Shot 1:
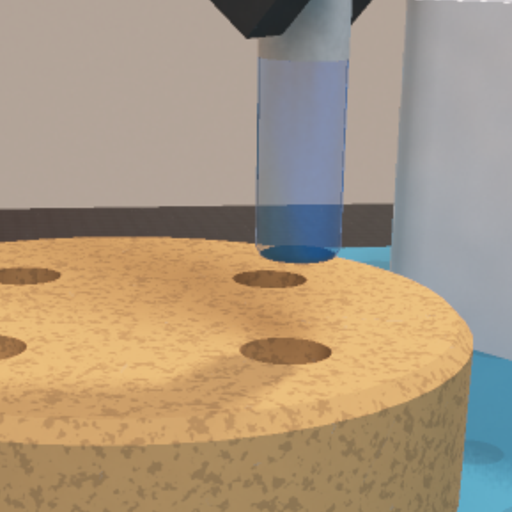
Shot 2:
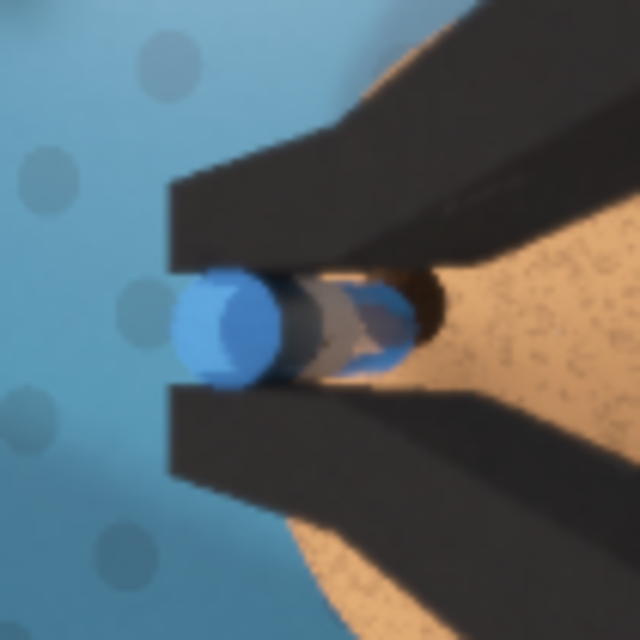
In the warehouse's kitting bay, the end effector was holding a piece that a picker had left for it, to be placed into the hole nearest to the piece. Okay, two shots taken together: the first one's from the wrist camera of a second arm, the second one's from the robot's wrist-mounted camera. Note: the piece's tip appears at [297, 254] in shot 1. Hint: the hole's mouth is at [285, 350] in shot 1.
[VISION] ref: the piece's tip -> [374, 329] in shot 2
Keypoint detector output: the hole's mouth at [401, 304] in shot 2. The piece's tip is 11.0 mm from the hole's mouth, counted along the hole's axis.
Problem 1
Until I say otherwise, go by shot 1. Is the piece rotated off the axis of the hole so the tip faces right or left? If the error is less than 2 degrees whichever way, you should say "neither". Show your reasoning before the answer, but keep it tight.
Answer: Tip at [297, 254]
20 mm back along its center line: [302, 74]
If it were straight, that would be at [304, 73]
The difference has a component of 1.1 px left
At about 9.11 px/mm, that's 1.1 / 9.11 = 0.1 mm
Its tail end leans asin(0.1 / 20) = 0° that way
=> neither

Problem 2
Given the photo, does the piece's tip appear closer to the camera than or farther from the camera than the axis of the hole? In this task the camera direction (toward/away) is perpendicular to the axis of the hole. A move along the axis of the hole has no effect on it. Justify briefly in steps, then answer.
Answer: Shot 1: tip at [297, 254], hole at [285, 350]
Shot 2: tip at [374, 329], hole at [401, 304]
Let g be the gap along the axis, d the offset away from shot 1's camera, and s the offset to the right in shot 1
s ≈ 1.0 mm
In shot 1 it looks 11.2 mm out along the axis: 0.96 g + 0.29 d = 11.2
In shot 2 it looks 2.5 mm across the axis (down is positive): 0.92 d + 0.39 s = 2.5
Solving: g = 11.0 mm, d = 2.3 mm
=> Farther
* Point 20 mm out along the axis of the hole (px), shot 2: [349, 306]
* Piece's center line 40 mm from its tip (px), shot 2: [241, 329]
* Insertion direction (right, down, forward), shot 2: [0.34, -0.02, 0.94]
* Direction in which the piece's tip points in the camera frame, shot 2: [0.35, 0.00, 0.94]
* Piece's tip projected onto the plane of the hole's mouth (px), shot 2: [401, 326]
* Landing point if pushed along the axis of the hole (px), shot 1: [294, 345]
